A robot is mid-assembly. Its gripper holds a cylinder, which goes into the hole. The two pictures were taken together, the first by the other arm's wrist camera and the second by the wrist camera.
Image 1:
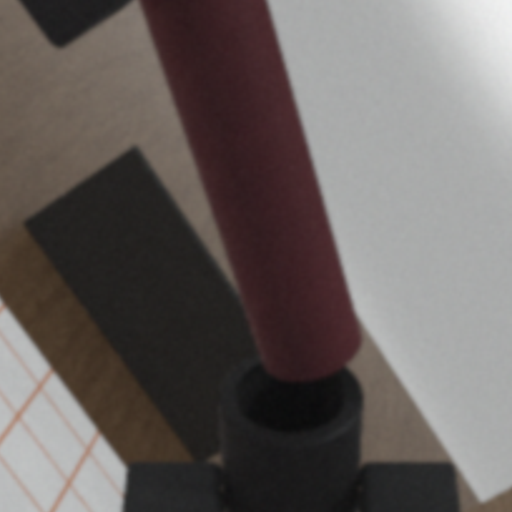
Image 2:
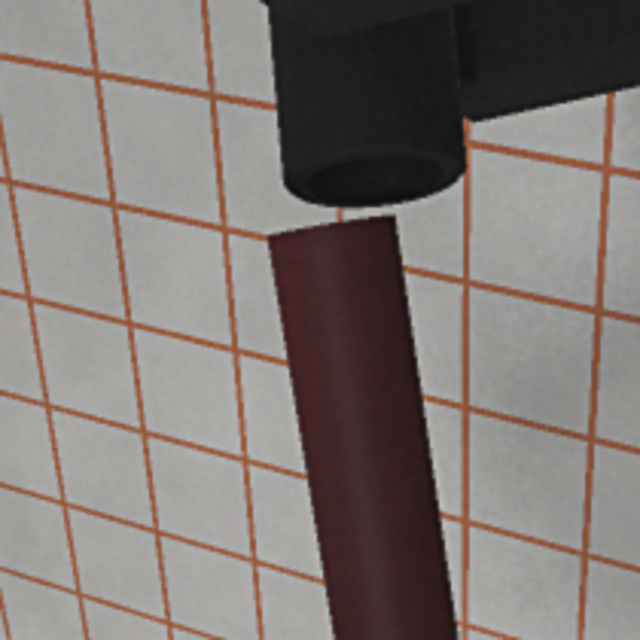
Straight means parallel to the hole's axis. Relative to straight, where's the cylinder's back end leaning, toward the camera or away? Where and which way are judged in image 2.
It's leaning away from the camera.
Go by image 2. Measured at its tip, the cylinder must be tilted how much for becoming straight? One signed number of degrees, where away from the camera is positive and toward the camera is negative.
+15°
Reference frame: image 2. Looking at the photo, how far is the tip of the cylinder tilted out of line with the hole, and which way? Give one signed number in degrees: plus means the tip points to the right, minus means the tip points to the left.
-4°
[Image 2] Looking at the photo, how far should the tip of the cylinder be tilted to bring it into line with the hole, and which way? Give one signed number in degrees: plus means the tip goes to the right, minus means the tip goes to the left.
4°
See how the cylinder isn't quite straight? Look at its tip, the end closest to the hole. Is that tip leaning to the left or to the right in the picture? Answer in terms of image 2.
Left
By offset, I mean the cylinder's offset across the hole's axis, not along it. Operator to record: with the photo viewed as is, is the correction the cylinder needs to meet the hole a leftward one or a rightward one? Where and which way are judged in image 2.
Rightward
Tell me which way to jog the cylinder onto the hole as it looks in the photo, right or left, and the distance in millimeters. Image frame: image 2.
Right, 4 millimeters
